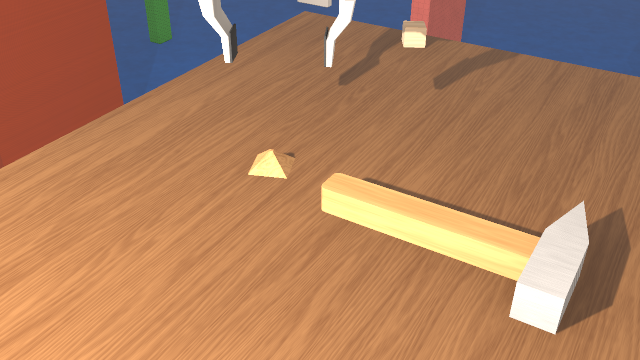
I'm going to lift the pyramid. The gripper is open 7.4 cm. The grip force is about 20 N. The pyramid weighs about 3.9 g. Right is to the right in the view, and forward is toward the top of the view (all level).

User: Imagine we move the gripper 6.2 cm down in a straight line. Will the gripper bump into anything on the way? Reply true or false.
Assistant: false
